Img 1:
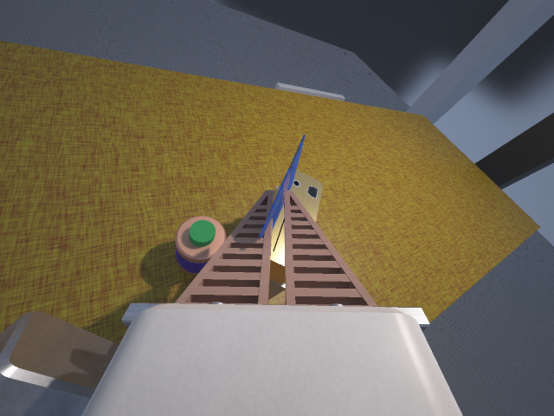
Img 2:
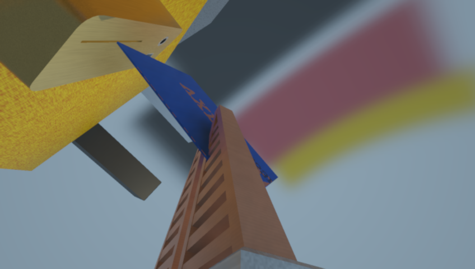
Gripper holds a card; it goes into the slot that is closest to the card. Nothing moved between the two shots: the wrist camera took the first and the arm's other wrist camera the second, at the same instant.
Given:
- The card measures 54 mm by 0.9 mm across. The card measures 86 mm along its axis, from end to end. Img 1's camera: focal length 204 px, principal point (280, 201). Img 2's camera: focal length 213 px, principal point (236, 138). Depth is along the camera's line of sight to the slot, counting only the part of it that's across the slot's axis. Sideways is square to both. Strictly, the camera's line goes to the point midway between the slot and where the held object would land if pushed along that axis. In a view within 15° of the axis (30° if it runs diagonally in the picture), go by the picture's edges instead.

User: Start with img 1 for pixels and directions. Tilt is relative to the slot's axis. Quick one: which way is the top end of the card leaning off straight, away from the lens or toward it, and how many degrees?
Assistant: Toward the lens, 32.5°
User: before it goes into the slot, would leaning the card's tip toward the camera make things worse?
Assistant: no
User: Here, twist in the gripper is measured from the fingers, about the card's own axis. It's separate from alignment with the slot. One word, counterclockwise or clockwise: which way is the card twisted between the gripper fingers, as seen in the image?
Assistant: clockwise
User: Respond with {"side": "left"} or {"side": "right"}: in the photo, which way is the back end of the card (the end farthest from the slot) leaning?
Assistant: {"side": "left"}
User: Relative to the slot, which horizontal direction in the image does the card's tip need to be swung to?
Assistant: Left
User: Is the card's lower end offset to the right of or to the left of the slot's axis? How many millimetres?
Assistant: left, 10 mm
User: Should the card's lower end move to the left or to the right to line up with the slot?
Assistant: right
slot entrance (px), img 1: (281, 226)
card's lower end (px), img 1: (280, 209)
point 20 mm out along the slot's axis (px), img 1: (290, 216)
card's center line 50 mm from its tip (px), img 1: (281, 198)
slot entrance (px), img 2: (118, 41)
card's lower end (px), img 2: (161, 62)
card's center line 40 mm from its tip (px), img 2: (204, 114)
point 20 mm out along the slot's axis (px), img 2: (146, 72)
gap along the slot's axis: 21 mm
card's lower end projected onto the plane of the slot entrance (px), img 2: (131, 28)
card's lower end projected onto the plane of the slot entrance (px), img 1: (272, 221)
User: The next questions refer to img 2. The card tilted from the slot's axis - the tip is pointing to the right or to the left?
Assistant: right
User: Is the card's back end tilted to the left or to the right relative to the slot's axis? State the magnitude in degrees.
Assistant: left, 2.0°
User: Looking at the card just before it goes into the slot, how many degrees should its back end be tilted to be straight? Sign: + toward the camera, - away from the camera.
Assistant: -32.6°
